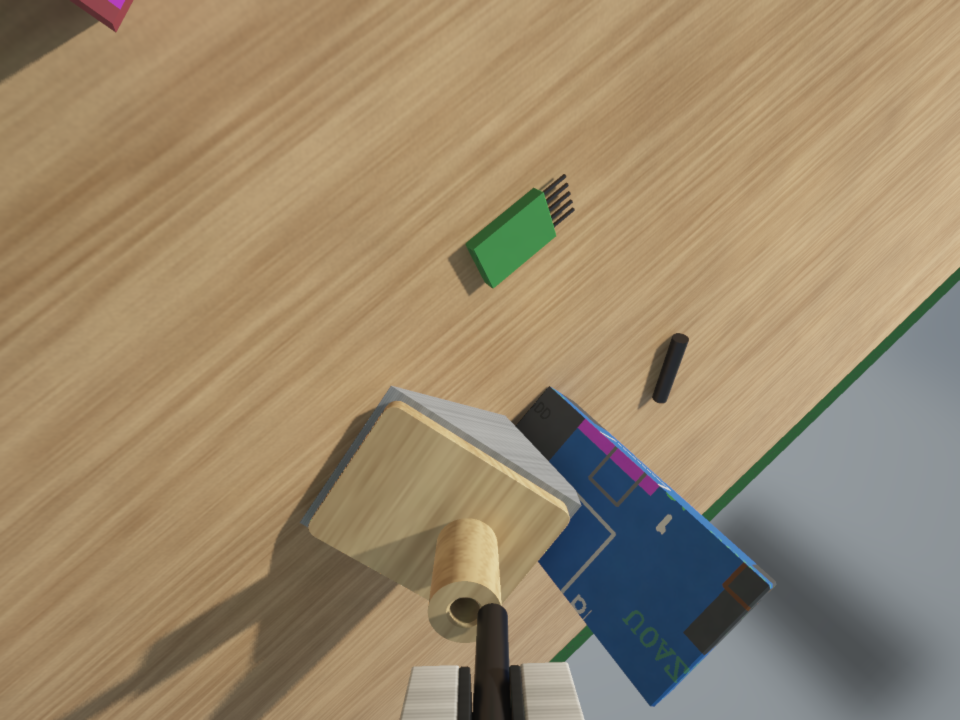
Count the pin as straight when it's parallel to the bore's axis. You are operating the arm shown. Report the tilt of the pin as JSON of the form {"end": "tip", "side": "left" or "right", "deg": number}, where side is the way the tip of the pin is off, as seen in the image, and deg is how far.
{"end": "tip", "side": "right", "deg": 2}

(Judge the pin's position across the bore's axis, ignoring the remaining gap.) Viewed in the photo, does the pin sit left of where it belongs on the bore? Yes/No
No

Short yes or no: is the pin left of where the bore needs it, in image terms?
No
